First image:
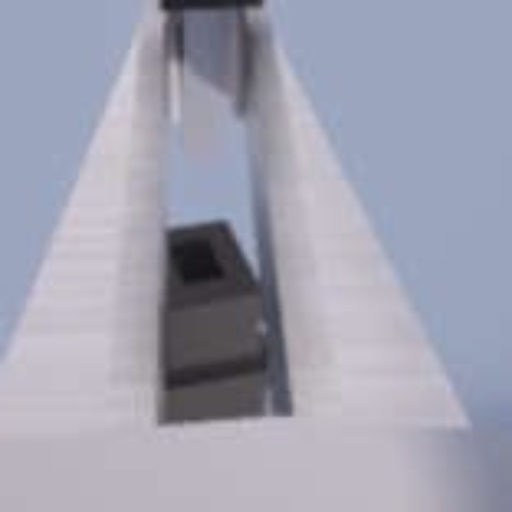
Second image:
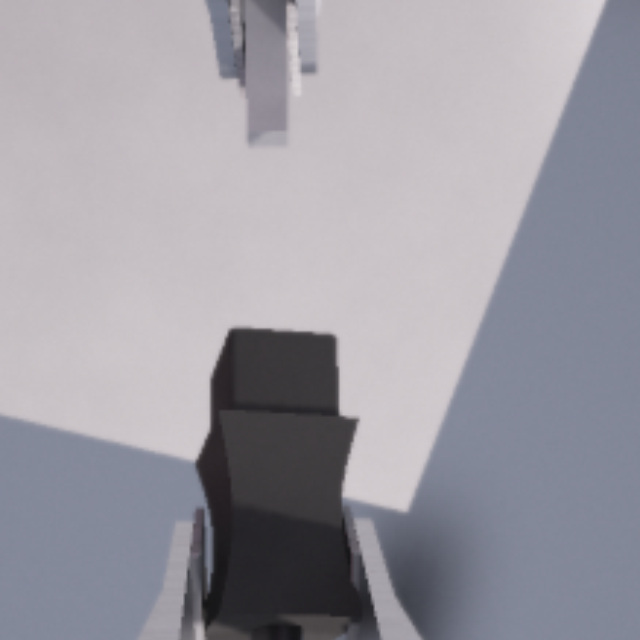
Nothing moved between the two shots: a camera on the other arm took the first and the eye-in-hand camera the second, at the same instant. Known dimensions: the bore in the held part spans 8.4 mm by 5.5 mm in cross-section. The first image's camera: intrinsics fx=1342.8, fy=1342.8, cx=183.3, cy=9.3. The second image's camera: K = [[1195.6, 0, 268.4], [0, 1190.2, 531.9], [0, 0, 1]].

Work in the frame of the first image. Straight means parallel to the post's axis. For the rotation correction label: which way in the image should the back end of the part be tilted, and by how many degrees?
Left, 1.9°
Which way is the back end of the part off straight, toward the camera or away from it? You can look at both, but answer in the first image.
Toward the camera, by 20.2°.
